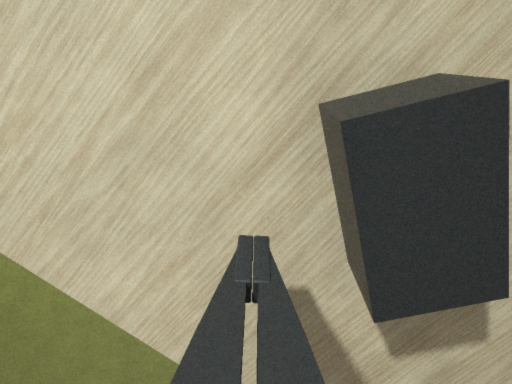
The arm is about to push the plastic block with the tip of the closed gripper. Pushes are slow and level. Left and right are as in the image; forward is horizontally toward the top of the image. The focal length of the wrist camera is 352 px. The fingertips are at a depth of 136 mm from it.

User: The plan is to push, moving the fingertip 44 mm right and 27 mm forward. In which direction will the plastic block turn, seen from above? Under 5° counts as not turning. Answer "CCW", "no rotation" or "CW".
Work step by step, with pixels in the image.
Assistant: The push goes from (253, 245) to (374, 180).
In the image, it goes mostly right.
The center of mass is at (407, 194). Projected to the push's height, it's at (421, 207).
The push's line passes above the center of mass.
Pushing right, above the center of mass, turns it clockwise.
Answer: CW

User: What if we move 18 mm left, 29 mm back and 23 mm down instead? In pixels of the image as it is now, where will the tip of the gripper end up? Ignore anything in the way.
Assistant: (217, 274)
